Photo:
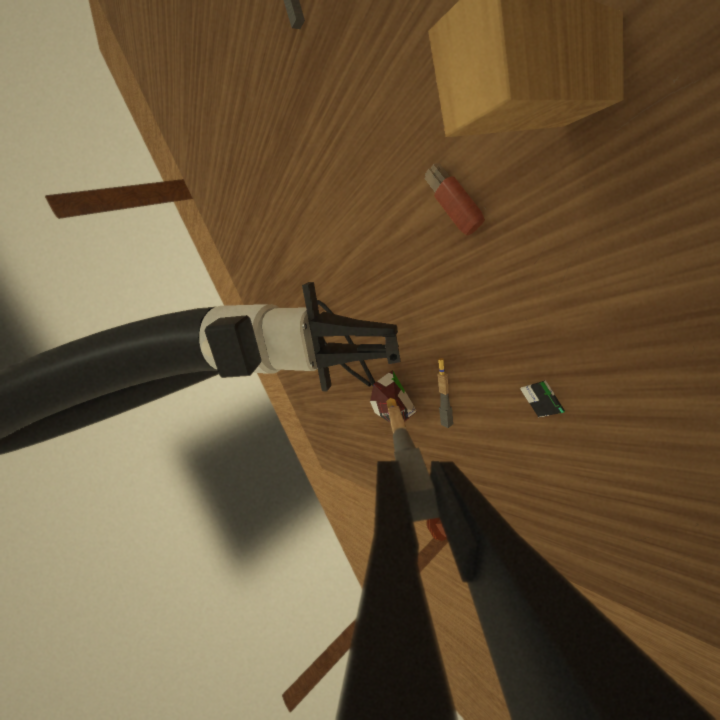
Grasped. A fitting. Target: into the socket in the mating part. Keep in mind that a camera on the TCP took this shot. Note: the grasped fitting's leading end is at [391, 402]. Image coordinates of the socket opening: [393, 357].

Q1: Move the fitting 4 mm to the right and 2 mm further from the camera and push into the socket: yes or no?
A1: No. Tilt the fitting's tail end 5° to the left and 9° further from the camera, pivoting on its tip. Then make that move, and slide it straight in.
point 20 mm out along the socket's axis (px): [394, 369]
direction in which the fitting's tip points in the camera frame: [-0.01, -0.24, 0.97]
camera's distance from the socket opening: 22.2 cm
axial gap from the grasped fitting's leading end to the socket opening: 64 mm
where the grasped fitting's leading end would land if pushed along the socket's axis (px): [387, 354]
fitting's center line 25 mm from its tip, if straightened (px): [393, 432]
